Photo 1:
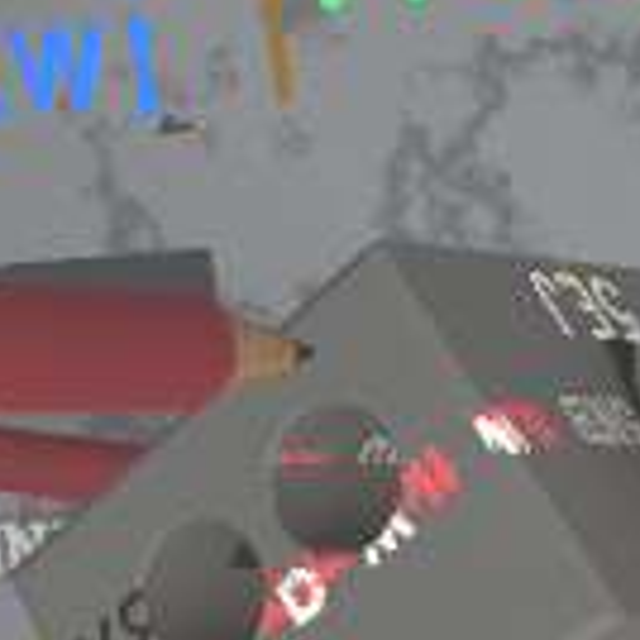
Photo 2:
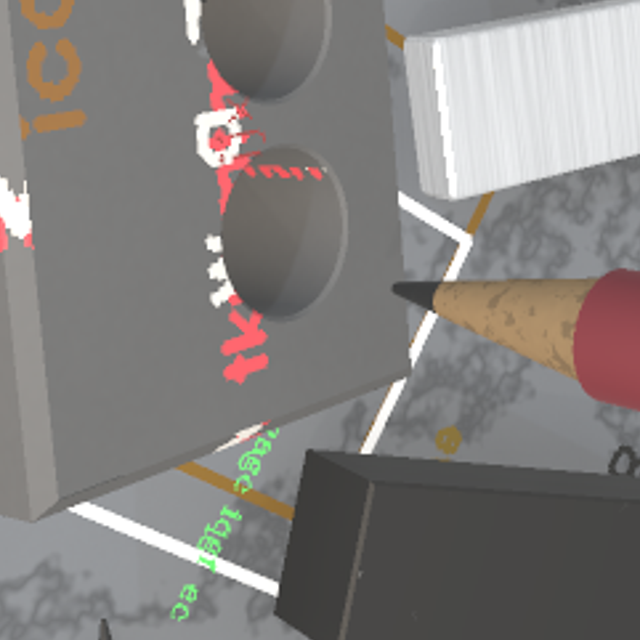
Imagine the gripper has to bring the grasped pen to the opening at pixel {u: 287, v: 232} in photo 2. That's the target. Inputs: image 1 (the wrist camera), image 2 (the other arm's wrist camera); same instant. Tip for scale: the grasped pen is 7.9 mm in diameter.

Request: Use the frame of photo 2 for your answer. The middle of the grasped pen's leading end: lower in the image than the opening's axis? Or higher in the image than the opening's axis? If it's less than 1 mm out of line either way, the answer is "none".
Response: Lower
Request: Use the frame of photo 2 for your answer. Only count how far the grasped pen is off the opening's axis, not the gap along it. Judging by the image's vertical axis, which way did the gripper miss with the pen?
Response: Down
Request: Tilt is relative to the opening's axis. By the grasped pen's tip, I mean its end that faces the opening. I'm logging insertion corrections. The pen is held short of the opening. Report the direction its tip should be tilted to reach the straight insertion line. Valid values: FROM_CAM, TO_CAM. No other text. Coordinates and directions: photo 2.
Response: TO_CAM
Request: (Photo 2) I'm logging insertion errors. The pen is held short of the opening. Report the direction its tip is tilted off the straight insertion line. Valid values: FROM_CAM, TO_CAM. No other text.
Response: FROM_CAM
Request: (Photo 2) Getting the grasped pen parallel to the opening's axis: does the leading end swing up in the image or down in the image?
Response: Down
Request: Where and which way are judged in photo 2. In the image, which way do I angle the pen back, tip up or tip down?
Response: Tip down
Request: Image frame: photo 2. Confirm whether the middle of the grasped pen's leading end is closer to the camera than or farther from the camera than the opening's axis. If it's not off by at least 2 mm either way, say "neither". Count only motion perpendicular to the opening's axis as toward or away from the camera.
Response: Farther
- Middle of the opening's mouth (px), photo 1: (331, 480)
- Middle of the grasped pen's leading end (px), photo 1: (310, 352)
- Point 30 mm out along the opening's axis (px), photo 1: (73, 482)
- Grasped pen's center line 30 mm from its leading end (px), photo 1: (86, 347)
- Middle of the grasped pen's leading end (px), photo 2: (395, 288)
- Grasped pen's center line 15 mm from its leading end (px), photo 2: (573, 326)
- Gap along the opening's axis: 2 mm
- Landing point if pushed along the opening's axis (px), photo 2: (371, 285)
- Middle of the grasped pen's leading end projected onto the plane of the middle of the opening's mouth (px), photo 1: (326, 353)
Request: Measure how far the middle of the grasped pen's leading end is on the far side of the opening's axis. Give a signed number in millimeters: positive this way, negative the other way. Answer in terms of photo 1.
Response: +1
